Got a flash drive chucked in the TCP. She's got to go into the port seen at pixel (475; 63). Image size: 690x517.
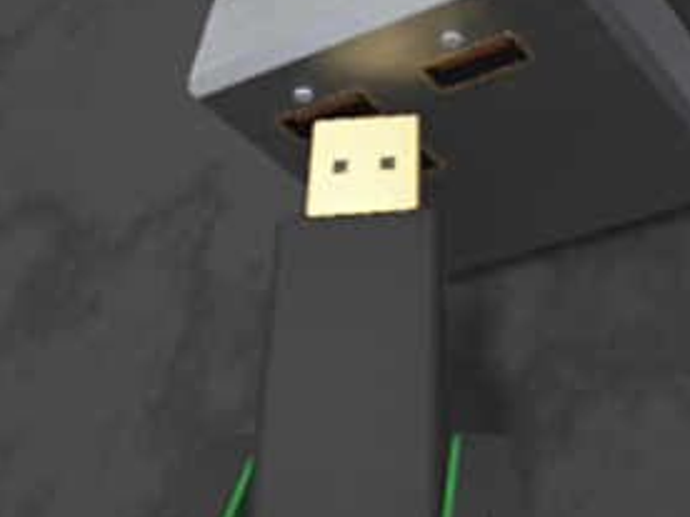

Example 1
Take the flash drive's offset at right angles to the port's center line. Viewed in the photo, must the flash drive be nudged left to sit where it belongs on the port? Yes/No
No
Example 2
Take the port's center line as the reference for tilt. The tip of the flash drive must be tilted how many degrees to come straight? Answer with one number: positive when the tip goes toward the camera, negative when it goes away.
-7°
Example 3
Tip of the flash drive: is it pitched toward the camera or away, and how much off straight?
Toward, 7°
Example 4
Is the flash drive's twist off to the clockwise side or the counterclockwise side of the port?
clockwise
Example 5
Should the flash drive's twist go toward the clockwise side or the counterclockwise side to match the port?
counterclockwise
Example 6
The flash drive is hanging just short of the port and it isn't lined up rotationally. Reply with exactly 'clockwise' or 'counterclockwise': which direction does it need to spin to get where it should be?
counterclockwise
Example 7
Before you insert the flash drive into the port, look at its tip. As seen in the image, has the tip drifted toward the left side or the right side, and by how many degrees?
The left side, 5 degrees
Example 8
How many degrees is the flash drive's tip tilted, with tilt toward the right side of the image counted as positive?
-5°
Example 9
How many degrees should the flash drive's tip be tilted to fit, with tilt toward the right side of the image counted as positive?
5°
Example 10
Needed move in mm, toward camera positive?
8.5 mm
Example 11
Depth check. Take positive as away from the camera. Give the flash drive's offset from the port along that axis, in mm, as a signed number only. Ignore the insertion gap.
+8.5
